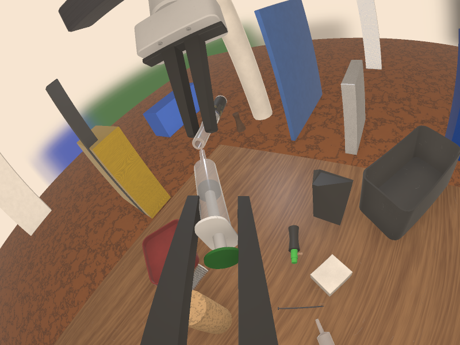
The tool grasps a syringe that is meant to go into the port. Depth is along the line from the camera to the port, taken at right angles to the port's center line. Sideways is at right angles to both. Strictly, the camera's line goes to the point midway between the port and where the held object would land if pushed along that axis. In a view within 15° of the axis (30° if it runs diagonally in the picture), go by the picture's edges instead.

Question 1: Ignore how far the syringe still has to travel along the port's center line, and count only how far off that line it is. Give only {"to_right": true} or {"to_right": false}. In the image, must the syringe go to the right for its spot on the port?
{"to_right": false}
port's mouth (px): (198, 144)
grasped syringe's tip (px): (201, 151)
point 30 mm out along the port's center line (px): (188, 163)
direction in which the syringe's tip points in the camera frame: [-0.21, -0.59, 0.78]
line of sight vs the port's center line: 33°
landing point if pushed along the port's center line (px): (204, 144)
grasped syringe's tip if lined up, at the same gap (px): (195, 150)
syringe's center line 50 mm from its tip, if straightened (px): (184, 190)
